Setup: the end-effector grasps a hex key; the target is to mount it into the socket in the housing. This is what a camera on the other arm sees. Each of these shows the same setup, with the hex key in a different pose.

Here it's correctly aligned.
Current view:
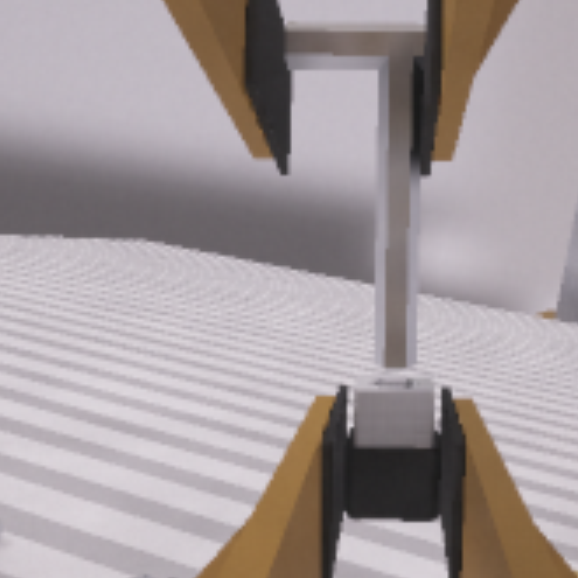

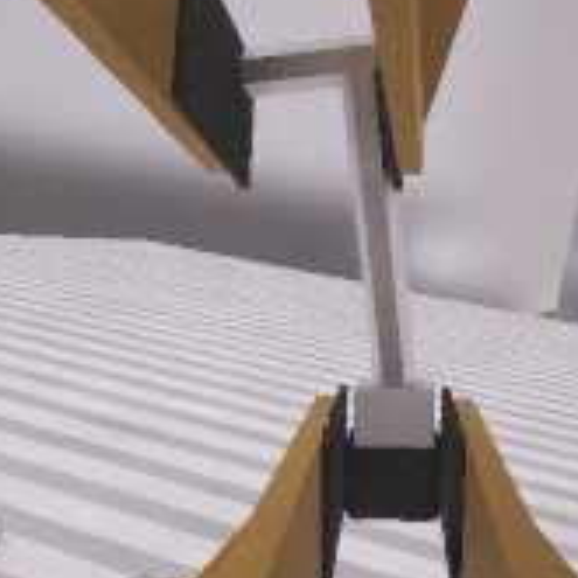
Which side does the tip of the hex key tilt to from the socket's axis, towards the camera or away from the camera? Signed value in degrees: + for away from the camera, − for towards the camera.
4
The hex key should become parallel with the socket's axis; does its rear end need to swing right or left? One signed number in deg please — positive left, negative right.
-7
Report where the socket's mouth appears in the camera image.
[394, 382]
